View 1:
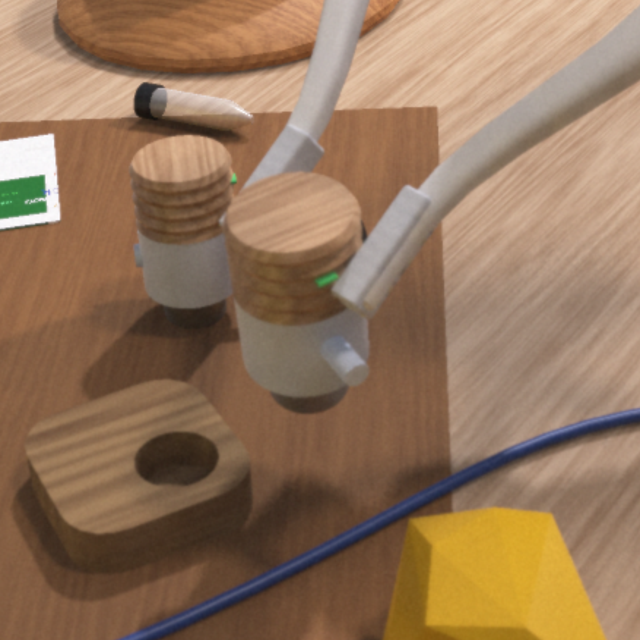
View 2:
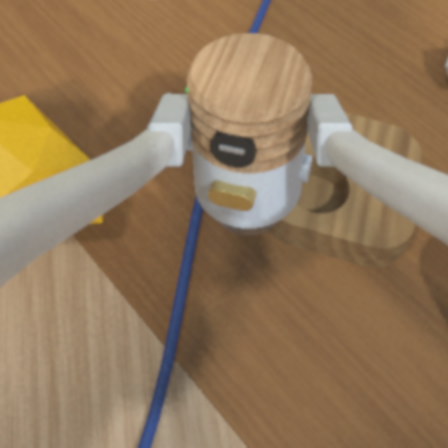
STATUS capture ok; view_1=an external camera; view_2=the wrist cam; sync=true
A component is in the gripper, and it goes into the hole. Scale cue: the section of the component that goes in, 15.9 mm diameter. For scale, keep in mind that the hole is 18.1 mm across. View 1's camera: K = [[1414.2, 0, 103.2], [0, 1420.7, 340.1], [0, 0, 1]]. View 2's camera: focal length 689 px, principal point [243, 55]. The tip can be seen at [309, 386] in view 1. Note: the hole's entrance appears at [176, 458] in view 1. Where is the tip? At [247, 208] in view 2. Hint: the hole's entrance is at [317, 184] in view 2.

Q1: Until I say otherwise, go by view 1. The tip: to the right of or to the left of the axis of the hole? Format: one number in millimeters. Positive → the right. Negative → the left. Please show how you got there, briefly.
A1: Tip at [309, 386], hole at [176, 458]
Gap along the axis ≈ 19.7 mm
Pushed straight in, it lands at [313, 461]
Its miss has a component of 136.3 px to the right
Scale that way ≈ 4.79 px/mm
Offset = 136.3 / 4.79 = 28.5 mm
Final answer: +28.5

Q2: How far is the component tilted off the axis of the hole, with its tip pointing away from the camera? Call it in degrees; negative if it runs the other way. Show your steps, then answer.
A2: Tip at [309, 386]
30 mm back along its center line: [297, 272]
If it were straight, that would be at [302, 259]
The difference has a component of 11.0 px nearer to the camera
At about 2.96 px/mm, that's 11.0 / 2.96 = 3.7 mm
Its tail end leans asin(3.7 / 30) = 7° that way, so its tip points further from the camera
Final answer: +7

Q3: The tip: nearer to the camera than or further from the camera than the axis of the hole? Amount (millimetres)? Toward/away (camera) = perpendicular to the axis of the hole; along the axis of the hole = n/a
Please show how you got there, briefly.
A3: View 1: tip at [309, 386], hole at [176, 458]
View 2: tip at [247, 208], hole at [317, 184]
Let g be the gap along the axis, d the offset away from view 1's camera, and s the offset to the right in view 1
s ≈ 28.5 mm
In view 1 it looks 10.9 mm out along the axis: 0.76 g + 0.65 d - 0.04 s = 10.9
In view 2 it looks -14.3 mm across the axis (right is positive): 0.93 d - 0.35 s = -14.3
Solving: g = 19.8 mm, d = -4.7 mm
Final answer: 4.7 mm nearer
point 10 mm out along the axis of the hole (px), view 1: [171, 422]
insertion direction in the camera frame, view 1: [0.13, 0.81, 0.58]
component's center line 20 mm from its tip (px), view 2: [248, 152]
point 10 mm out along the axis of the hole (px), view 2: [323, 164]
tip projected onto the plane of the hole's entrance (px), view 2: [242, 247]
